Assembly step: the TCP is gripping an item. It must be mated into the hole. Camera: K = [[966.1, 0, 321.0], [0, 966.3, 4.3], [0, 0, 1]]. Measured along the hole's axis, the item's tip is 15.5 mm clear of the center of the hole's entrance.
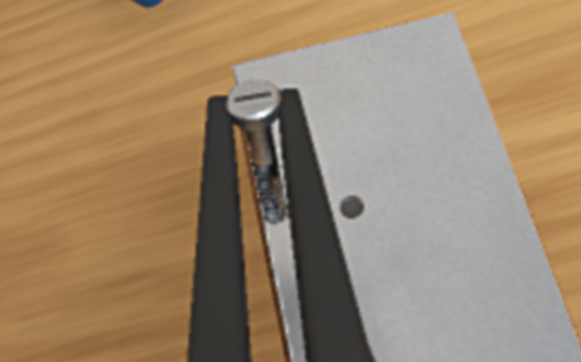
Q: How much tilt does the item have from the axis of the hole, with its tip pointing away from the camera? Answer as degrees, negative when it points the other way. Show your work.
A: Tip at [275, 215]
20 mm back along its center line: [259, 130]
If it were straight, that would be at [256, 158]
The difference has a component of 28.0 px further from the camera
At about 6.17 px/mm, that's 28.0 / 6.17 = 4.5 mm
Its back end leans asin(4.5 / 20) = 13° that way, so its tip points nearer to the camera
So: -13
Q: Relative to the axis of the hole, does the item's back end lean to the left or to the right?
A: right
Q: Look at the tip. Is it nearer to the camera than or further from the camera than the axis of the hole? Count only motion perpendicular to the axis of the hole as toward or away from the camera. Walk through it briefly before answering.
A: Tip at [275, 215], hole at [351, 206]
Gap along the axis ≈ 15.5 mm
Pushed straight in, it lands at [288, 251]
Its miss has a component of 26.6 px nearer to the camera
Scale that way ≈ 5.44 px/mm
Offset = 26.6 / 5.44 = 4.9 mm
So: nearer
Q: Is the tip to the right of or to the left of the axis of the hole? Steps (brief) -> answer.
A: Tip at [275, 215], hole at [351, 206]
Gap along the axis ≈ 15.5 mm
Pushed straight in, it lands at [288, 251]
Its miss has a component of 72.7 px to the left
Scale that way ≈ 5.78 px/mm
Offset = 72.7 / 5.78 = 12.6 mm
So: left
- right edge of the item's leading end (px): [287, 212]
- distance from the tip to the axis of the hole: 13.5 mm
